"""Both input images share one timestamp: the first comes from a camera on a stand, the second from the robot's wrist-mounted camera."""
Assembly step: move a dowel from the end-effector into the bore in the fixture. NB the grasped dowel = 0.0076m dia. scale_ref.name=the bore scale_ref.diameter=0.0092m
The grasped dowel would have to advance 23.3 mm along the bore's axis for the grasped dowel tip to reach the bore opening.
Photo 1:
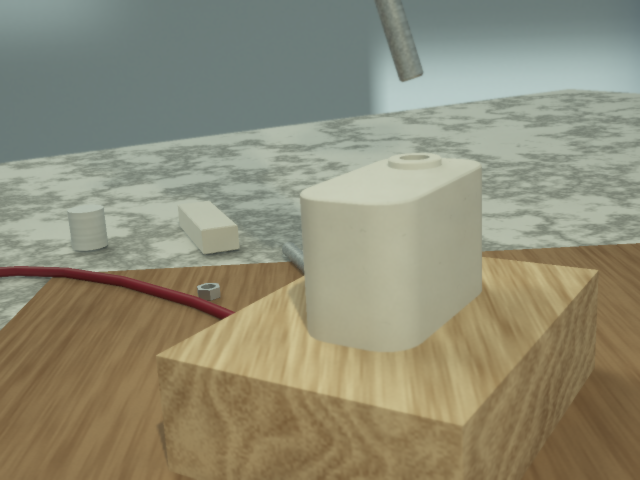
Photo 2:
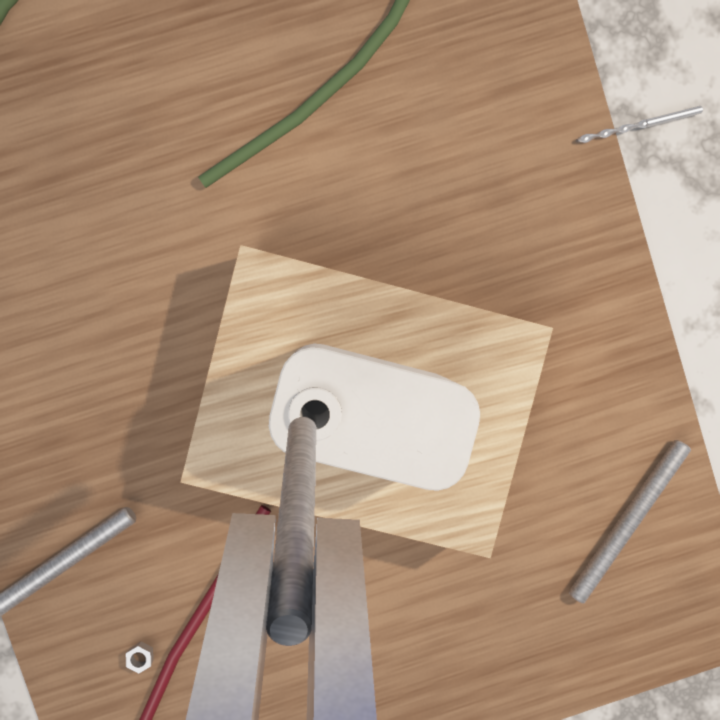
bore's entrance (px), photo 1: (414, 157)
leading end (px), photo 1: (412, 78)
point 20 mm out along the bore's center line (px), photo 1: (413, 91)
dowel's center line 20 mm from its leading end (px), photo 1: (391, 13)
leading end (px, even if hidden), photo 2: (302, 428)
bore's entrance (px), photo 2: (314, 414)
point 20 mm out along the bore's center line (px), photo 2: (313, 424)
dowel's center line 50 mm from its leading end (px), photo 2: (295, 533)
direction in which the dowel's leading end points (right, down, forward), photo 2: [-0.05, -0.34, 0.94]
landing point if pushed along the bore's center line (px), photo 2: (305, 417)
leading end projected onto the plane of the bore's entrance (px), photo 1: (413, 155)
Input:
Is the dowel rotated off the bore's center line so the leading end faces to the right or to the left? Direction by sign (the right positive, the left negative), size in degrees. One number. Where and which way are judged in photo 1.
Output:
16
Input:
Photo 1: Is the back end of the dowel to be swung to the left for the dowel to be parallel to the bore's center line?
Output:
no
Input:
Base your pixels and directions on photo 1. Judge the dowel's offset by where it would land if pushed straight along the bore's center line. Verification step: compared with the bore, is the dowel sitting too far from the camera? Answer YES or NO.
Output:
YES
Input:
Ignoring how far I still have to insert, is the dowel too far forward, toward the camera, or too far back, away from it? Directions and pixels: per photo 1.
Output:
It's too far back.
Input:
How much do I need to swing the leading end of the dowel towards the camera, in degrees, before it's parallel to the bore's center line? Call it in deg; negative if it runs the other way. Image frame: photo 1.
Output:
-3
